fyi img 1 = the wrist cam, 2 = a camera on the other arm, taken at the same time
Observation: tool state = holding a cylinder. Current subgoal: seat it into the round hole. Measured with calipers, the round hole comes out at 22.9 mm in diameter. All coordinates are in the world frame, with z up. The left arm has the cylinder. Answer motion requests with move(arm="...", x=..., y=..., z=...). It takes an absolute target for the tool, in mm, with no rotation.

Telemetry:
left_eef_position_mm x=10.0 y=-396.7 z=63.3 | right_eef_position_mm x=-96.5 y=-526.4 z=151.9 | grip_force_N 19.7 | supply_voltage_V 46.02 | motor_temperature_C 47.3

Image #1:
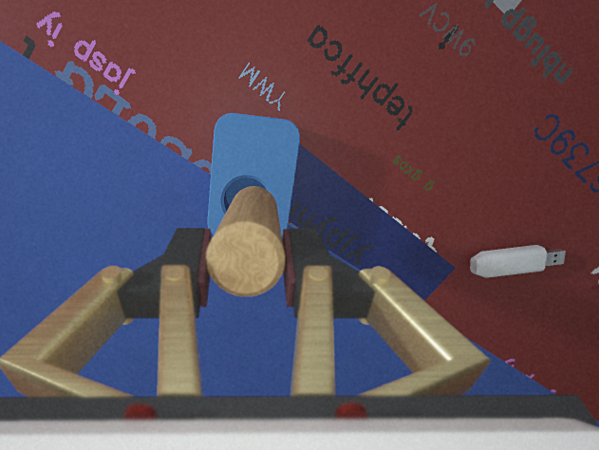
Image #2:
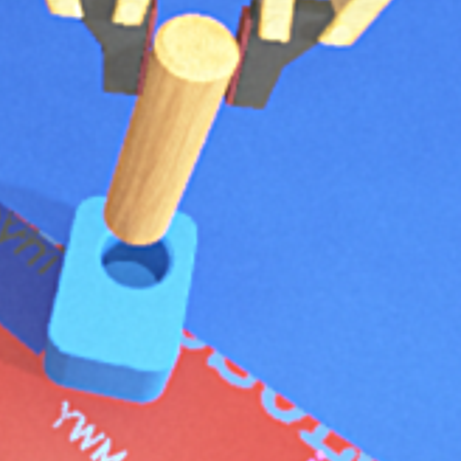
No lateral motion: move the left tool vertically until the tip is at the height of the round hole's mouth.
move(arm="left", x=10.0, y=-396.7, z=42.9)
